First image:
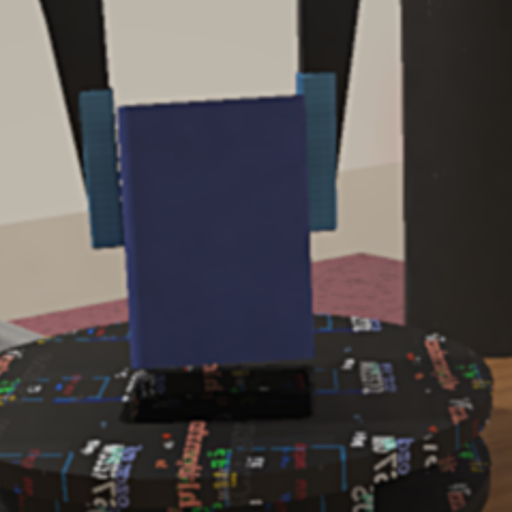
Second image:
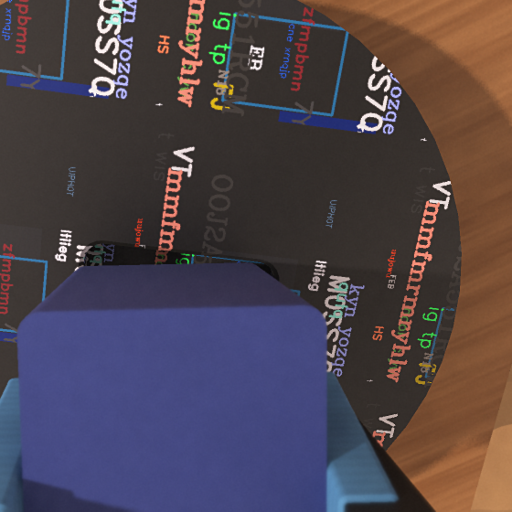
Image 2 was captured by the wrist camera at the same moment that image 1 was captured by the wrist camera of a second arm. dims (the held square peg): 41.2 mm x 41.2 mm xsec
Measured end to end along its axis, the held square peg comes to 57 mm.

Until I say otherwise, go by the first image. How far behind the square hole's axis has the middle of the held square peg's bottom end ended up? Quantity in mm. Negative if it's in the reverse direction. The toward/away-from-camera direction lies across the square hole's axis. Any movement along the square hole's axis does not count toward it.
0.4

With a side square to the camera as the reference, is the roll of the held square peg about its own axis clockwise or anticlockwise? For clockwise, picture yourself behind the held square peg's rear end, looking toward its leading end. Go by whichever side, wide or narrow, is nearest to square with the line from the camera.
Anticlockwise

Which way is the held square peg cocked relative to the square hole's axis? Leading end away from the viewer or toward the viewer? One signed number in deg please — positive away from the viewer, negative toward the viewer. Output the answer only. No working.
-11

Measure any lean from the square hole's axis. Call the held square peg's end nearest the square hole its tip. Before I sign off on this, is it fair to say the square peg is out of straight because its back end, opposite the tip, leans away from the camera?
Yes

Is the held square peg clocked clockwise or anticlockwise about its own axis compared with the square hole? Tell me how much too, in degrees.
Anticlockwise, 8 degrees

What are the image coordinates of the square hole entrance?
(220, 392)

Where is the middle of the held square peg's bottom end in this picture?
(217, 356)

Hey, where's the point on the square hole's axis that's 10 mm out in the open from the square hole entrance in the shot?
(218, 352)

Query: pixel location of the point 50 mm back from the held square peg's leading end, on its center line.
(207, 142)

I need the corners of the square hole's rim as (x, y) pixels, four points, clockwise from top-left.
(142, 370), (310, 364), (312, 418), (120, 423)

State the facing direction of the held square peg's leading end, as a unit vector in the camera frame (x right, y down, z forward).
[0.06, 0.99, 0.16]

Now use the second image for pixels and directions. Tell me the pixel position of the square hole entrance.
(170, 343)

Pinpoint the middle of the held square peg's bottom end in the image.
(168, 358)

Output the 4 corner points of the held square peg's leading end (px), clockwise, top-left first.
(71, 266), (261, 262), (263, 446), (76, 452)

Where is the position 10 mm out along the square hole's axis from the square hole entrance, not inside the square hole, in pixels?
(170, 362)

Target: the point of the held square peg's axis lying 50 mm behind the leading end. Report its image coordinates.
(174, 440)

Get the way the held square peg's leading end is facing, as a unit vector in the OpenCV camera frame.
[-0.04, -0.08, 1.00]

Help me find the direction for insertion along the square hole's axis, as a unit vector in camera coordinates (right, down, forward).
[-0.03, -0.27, 0.96]

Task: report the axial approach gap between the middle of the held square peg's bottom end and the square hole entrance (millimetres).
8.8 mm

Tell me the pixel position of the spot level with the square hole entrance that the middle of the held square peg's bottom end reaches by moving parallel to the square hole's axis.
(168, 341)

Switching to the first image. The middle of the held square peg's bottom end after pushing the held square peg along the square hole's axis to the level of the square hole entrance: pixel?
(219, 391)

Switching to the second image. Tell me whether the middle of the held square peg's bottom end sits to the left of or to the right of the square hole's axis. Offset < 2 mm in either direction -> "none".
none
